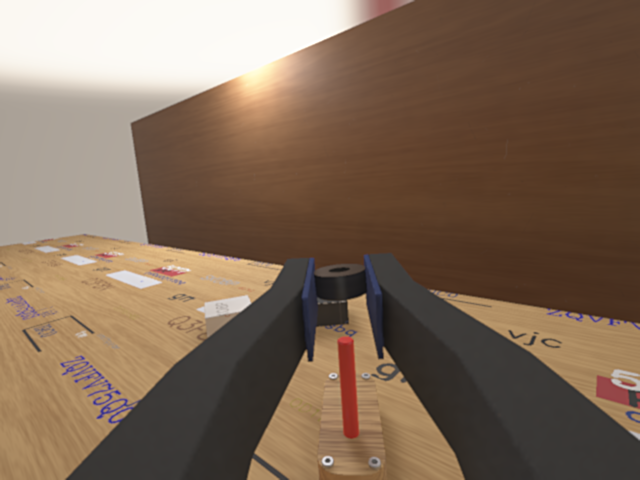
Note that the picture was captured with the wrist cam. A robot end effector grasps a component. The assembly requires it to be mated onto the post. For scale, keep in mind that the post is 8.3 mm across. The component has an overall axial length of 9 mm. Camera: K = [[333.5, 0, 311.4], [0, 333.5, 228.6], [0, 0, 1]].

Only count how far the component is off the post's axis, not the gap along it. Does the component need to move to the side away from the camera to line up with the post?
Yes

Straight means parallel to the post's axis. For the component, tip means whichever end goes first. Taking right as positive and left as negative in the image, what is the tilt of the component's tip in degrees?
3°

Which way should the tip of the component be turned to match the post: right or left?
Left

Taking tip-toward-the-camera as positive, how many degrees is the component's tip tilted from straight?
3 degrees
